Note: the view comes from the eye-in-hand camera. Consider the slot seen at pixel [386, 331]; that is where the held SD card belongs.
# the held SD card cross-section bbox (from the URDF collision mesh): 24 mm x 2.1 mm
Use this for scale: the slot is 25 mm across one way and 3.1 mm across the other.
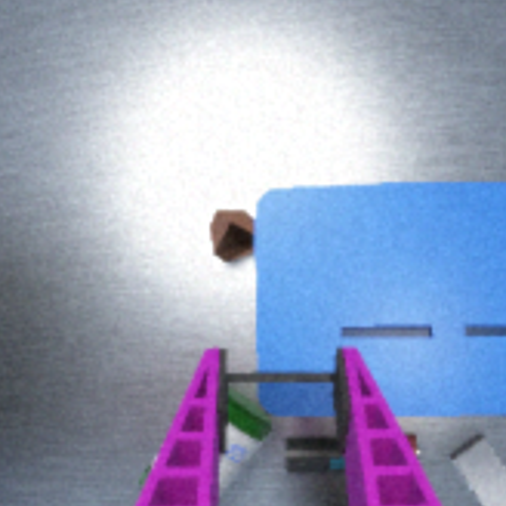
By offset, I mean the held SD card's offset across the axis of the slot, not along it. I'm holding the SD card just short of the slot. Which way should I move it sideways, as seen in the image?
Right.

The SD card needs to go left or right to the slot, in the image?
Right

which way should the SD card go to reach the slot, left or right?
right

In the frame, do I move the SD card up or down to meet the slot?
up
